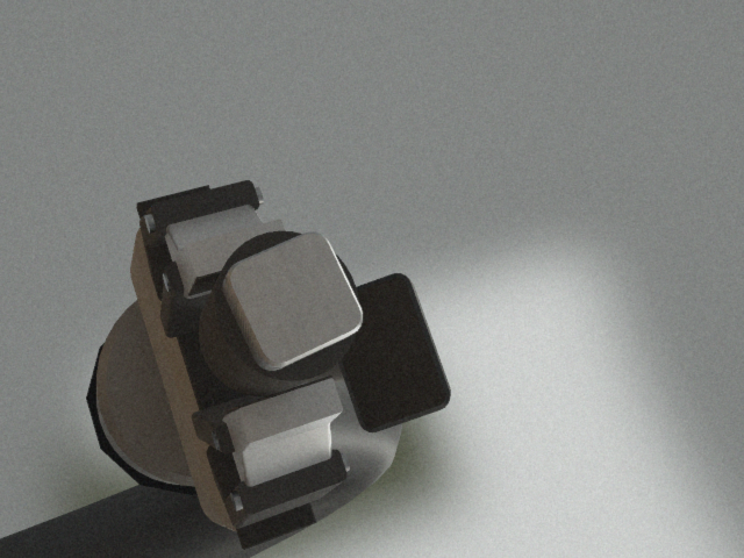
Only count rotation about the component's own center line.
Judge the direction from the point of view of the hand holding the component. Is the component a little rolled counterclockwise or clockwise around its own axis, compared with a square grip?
Clockwise
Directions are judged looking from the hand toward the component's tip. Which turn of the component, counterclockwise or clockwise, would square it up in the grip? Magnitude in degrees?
Counterclockwise, 7.6 degrees
